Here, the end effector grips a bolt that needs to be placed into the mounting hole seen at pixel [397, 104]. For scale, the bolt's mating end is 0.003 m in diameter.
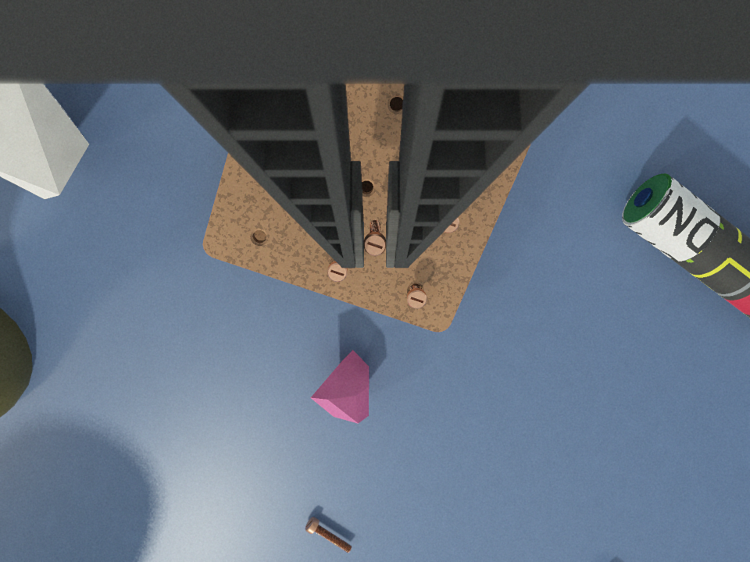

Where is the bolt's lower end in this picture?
(374, 224)

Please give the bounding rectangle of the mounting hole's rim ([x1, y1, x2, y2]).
[389, 96, 404, 111]

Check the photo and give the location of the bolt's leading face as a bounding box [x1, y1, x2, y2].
[369, 219, 380, 229]

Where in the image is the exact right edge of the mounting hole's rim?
(404, 104)

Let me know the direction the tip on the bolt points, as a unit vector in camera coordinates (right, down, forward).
[0.00, -0.35, 0.94]

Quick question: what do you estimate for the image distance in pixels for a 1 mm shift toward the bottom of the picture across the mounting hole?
3.8

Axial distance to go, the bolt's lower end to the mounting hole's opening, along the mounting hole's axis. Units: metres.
Can't tell exactly when looking along the axis: roughly 0.000 to 0.012 m. A side view would help.

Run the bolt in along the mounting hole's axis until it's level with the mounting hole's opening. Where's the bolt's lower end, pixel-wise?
(374, 217)

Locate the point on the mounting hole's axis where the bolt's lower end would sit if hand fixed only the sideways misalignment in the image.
(398, 107)

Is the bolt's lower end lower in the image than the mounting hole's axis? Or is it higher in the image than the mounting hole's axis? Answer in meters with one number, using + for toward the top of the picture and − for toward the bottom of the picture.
-0.031

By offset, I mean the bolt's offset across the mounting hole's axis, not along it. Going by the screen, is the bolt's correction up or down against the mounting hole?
The correction is up on the screen.

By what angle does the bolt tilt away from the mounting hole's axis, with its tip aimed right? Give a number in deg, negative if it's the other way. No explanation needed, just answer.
0
